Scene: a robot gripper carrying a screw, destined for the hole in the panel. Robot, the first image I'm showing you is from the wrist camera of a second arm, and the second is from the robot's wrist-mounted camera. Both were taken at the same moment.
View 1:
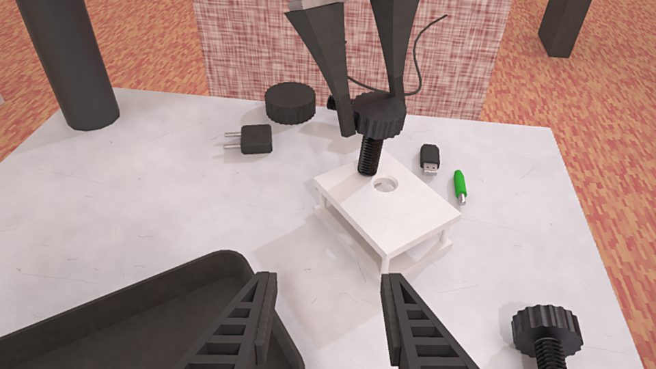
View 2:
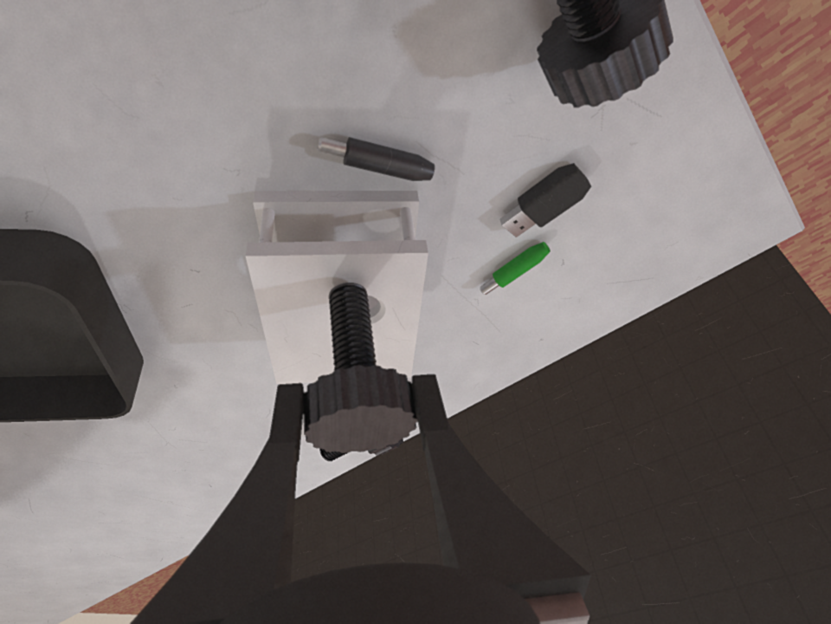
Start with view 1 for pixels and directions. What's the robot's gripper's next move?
Tilt the screw's back end 4 degrees left, pivoting on its tip. Shift the screw 15 mm right and 8 mm to the near side. Then slide it straight in.
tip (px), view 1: (366, 170)
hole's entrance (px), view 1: (384, 182)
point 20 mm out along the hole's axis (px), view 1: (387, 162)
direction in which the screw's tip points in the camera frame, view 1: [-0.10, 0.73, 0.68]
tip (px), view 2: (347, 293)
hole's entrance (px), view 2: (361, 311)
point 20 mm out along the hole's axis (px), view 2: (363, 348)
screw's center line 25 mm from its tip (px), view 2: (353, 346)
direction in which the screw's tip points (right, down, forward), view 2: [-0.16, -0.81, 0.57]
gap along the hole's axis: 4 mm
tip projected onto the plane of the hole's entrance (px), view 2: (347, 287)
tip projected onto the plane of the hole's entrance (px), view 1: (366, 174)
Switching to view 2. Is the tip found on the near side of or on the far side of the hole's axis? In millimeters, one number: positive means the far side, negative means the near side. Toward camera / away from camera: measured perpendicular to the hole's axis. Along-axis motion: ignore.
-16
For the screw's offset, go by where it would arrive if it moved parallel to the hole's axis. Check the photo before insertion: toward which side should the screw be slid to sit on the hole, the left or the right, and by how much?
The right, 5 mm
